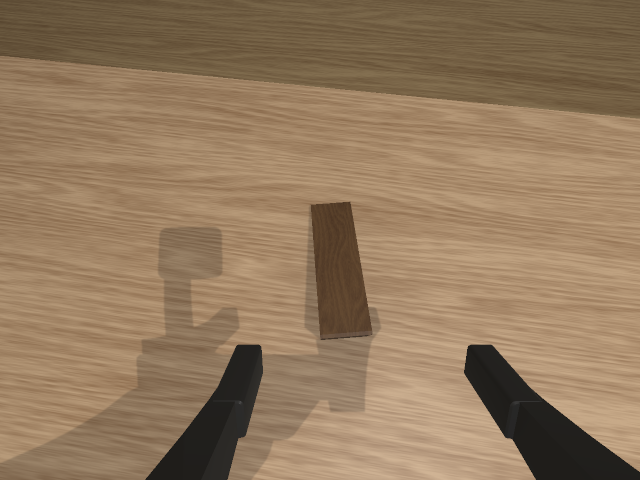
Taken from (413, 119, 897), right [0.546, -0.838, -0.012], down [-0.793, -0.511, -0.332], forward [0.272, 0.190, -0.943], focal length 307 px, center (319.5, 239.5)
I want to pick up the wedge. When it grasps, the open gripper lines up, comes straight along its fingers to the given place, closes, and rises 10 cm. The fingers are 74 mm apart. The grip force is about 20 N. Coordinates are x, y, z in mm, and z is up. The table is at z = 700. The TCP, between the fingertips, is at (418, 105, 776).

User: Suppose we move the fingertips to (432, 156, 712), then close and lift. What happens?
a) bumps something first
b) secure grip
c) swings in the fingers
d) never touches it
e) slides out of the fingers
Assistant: a

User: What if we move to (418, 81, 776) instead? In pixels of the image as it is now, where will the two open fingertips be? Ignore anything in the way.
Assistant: (317, 399) and (529, 400)

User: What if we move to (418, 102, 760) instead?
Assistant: (275, 362) and (454, 362)
